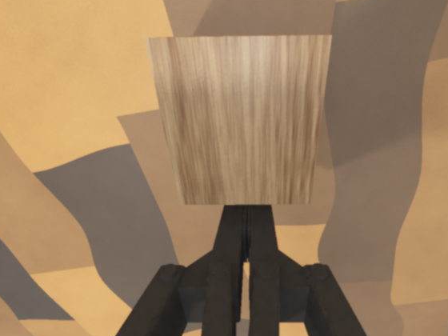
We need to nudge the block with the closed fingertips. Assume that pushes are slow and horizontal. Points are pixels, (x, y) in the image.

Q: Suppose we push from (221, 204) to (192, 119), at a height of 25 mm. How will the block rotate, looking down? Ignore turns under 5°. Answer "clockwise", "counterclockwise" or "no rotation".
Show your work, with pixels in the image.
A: In the image, it goes mostly up.
The center of mass is at (245, 111).
The push's line passes left of the center of mass.
Pushing up, left of the center of mass, turns it clockwise.
Answer: clockwise
